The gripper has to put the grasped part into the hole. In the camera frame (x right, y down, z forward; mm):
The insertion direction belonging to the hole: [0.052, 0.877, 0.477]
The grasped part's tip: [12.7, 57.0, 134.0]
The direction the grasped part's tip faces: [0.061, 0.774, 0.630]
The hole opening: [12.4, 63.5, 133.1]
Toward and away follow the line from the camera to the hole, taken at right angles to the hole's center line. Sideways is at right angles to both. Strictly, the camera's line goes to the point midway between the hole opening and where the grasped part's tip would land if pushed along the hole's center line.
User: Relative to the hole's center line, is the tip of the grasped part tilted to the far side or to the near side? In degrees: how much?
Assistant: far side, 11°
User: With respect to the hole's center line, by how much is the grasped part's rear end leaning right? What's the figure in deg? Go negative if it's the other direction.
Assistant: 0
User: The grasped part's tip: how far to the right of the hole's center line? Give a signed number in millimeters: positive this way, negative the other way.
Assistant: 0.2
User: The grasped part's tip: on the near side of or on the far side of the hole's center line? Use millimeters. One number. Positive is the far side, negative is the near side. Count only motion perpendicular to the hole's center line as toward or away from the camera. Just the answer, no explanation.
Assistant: 3.9
